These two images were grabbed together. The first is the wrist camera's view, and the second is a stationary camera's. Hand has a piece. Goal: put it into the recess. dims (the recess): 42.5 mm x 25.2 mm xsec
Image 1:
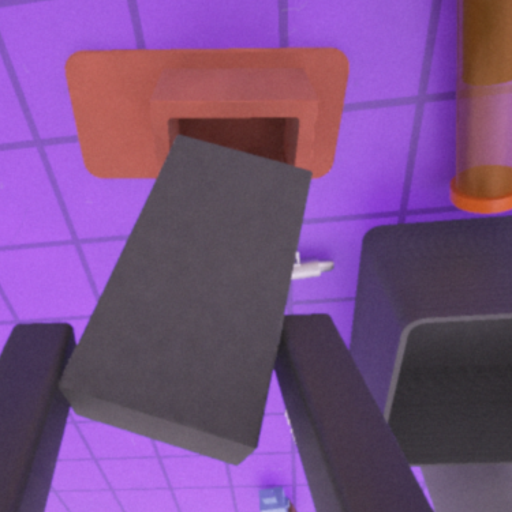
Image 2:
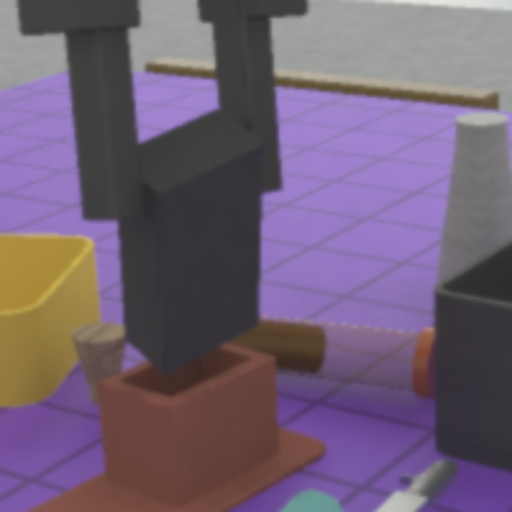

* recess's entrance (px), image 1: (232, 154)
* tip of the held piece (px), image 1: (238, 180)
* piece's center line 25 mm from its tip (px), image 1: (217, 241)
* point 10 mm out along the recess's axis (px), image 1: (233, 167)
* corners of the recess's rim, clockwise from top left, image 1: (167, 117), (300, 117), (292, 187), (172, 187)
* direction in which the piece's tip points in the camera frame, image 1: [0.27, -0.79, 0.55]
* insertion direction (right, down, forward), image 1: [0.04, -0.61, 0.79]
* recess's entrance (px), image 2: (187, 369)
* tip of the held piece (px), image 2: (192, 331)
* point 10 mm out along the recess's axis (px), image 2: (185, 342)
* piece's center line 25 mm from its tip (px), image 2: (191, 277)
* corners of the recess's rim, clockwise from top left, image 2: (118, 380), (202, 342), (254, 357), (170, 398)
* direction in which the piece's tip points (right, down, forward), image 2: [-0.02, 0.73, 0.68]
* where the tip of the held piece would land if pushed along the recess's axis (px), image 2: (194, 369)
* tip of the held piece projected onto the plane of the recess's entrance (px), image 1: (237, 160)
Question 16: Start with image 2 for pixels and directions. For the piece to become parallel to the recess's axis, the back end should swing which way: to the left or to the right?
left
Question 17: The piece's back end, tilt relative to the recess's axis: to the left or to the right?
right
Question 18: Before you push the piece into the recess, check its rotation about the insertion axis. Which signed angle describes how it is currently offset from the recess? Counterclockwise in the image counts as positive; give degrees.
-10°
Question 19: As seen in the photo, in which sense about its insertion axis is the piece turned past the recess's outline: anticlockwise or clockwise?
clockwise
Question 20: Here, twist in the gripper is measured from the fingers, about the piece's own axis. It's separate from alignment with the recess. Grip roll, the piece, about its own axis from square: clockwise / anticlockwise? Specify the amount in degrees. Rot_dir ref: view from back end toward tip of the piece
3° clockwise
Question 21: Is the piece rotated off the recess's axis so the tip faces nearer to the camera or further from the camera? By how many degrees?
22° further
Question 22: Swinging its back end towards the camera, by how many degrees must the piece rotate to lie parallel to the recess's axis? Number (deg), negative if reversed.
-22
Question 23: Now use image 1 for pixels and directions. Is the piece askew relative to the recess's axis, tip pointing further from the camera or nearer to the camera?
nearer
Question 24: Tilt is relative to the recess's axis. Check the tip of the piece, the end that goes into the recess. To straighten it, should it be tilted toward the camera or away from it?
Away from it
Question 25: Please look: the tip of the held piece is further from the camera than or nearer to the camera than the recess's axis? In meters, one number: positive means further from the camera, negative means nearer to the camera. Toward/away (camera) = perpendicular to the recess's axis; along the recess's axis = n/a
0.0024
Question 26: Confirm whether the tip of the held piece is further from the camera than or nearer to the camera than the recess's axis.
further
